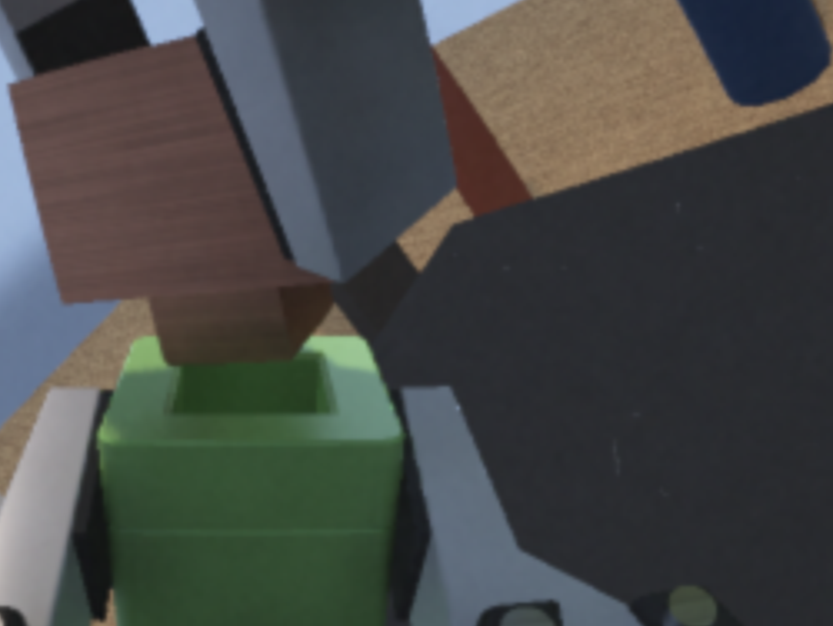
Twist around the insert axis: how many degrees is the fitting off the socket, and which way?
22°, clockwise
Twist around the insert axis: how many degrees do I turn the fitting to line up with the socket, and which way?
22°, counterclockwise
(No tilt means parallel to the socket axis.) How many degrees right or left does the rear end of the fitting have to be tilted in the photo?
12° right.
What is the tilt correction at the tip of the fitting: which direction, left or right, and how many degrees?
Left, 12°
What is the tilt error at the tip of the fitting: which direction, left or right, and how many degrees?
Right, 12°
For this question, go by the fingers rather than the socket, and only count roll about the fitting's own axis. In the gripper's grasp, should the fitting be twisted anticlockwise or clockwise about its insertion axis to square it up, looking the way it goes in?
Clockwise
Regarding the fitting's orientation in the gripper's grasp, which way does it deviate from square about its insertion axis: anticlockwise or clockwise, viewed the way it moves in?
Anticlockwise
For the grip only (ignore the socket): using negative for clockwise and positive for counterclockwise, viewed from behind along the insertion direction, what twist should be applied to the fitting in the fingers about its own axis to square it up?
-32°
